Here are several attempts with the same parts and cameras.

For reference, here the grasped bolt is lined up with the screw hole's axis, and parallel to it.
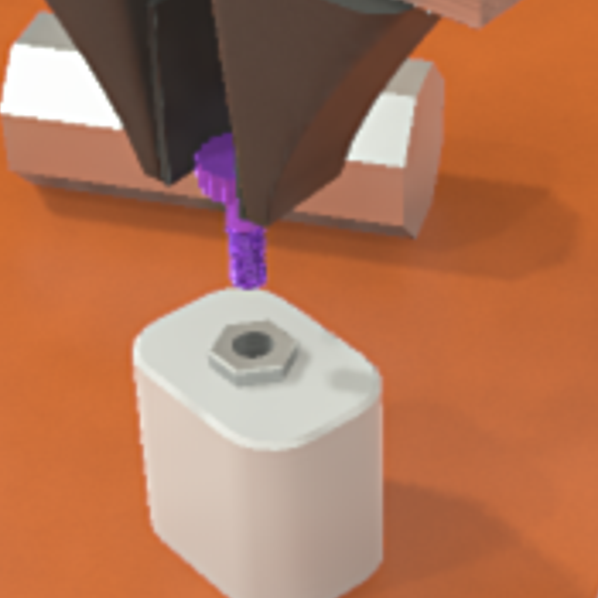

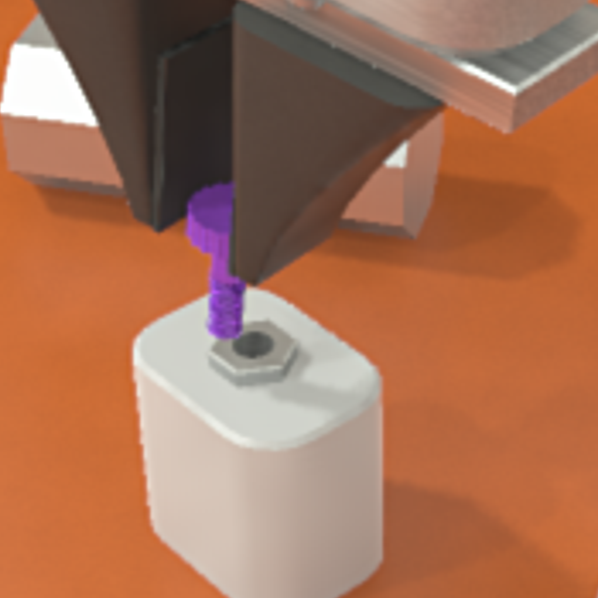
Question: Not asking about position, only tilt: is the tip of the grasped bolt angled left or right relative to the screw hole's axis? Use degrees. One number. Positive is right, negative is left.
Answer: -6

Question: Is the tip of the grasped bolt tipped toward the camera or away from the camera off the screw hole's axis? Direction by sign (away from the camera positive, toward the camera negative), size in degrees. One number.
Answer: 2

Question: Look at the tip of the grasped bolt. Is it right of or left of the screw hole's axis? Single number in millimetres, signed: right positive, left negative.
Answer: -3.8

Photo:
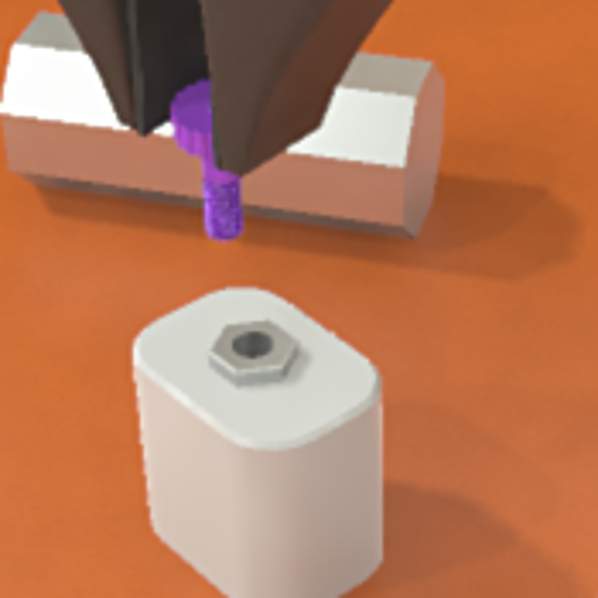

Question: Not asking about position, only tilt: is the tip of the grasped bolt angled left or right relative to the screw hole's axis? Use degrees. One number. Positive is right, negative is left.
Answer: -1

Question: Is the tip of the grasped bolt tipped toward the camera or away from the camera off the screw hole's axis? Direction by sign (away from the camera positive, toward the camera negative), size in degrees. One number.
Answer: 6

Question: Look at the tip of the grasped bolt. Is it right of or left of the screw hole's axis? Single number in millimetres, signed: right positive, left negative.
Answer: -2.9

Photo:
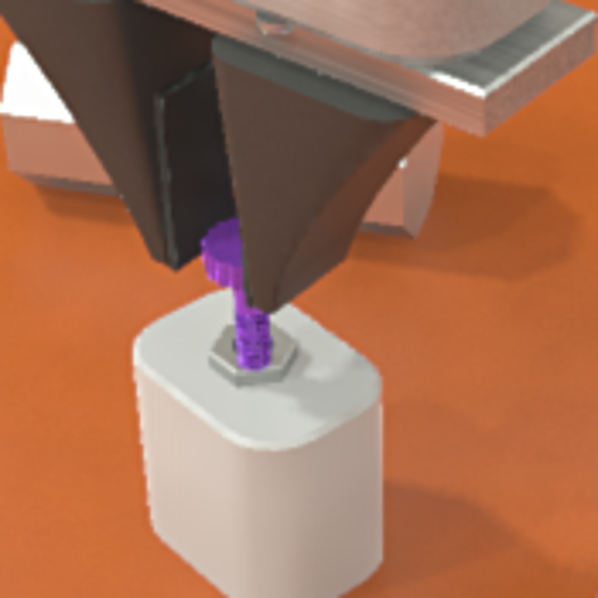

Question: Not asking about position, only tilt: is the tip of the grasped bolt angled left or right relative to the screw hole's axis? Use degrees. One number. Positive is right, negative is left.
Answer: 0

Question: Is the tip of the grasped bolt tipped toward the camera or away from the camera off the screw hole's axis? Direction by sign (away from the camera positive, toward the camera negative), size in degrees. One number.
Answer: 0

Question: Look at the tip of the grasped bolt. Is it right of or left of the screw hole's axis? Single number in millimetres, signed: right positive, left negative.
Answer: 0.1

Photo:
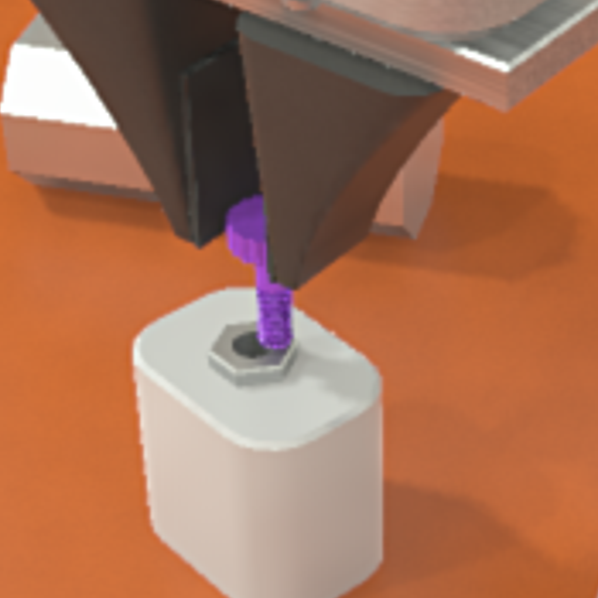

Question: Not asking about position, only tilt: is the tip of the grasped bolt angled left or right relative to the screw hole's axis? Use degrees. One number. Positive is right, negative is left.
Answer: 0

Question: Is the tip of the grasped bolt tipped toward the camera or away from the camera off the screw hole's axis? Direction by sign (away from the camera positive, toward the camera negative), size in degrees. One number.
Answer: -1

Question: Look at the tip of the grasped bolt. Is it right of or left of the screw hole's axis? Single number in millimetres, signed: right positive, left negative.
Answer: 3.3

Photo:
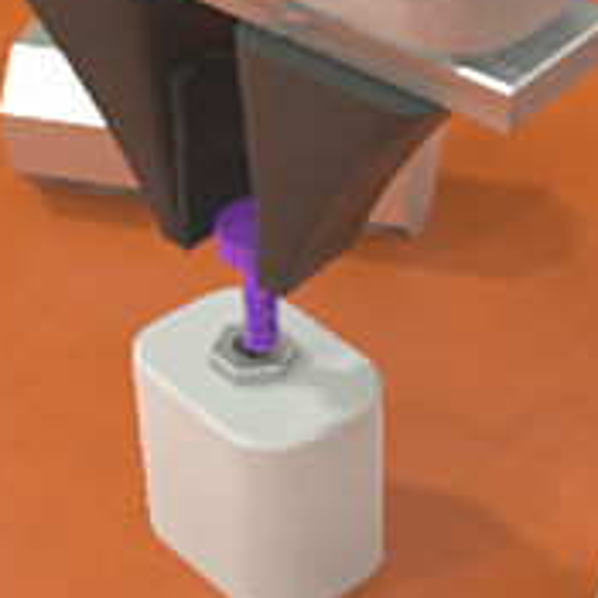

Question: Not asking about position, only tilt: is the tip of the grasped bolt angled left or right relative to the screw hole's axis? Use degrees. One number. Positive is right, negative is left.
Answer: -2

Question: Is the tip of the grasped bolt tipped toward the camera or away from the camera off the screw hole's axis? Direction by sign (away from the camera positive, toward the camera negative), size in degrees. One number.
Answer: 2

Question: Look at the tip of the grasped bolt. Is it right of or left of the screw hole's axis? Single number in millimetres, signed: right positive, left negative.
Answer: 1.3

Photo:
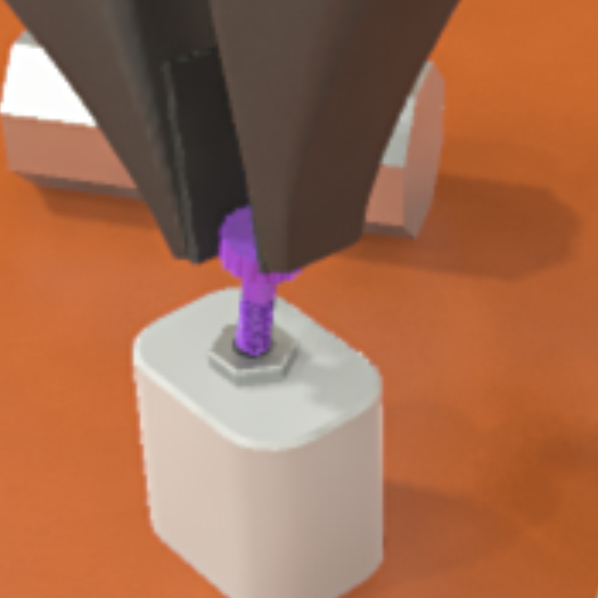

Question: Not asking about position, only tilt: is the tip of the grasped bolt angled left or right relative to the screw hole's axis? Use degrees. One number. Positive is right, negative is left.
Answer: -7

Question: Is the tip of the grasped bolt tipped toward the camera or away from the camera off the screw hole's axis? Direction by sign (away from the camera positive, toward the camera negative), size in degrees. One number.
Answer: 7

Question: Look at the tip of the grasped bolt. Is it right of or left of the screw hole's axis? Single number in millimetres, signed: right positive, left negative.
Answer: 0.0

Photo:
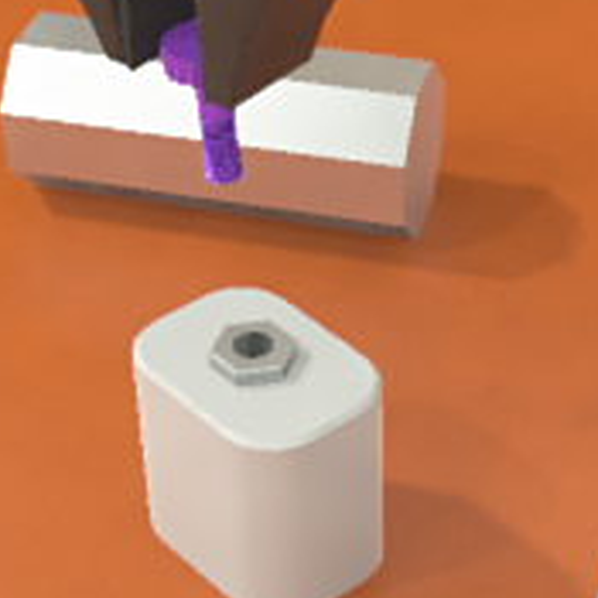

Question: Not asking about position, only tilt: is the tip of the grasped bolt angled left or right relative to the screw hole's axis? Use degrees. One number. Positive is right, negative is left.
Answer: 3

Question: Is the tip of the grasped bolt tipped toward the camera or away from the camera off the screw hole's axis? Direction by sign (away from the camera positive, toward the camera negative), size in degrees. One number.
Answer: -2

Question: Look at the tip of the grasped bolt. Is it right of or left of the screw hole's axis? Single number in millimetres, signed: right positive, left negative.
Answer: -2.3
